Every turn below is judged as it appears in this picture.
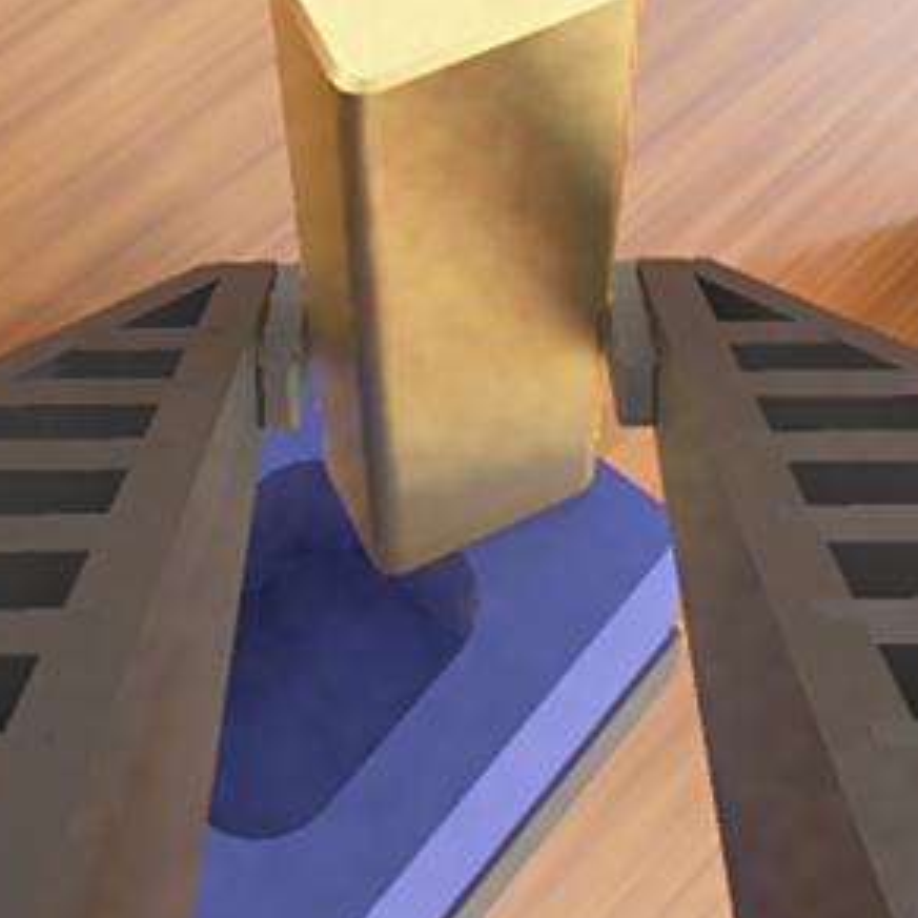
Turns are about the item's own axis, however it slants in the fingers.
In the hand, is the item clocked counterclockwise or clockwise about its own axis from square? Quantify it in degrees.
counterclockwise, 25°
